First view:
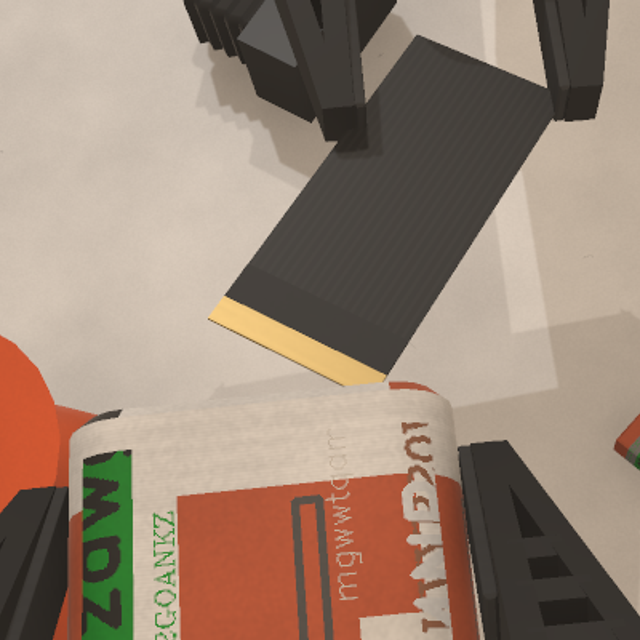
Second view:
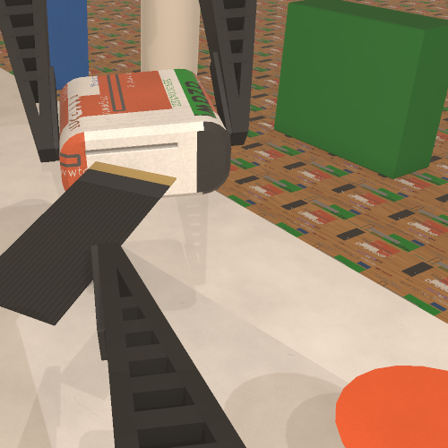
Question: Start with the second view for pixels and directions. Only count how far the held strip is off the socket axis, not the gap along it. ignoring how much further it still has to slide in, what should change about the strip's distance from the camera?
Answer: make it closer
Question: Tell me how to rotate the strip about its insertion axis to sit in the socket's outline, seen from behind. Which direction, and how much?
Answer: Clockwise, 2 degrees
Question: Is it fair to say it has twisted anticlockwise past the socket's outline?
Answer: Yes
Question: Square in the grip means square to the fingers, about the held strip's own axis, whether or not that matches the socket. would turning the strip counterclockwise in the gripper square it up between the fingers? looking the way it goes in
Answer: no
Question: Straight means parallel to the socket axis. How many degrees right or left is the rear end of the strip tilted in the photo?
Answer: 35° left.
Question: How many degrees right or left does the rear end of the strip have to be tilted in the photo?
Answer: 35° right.
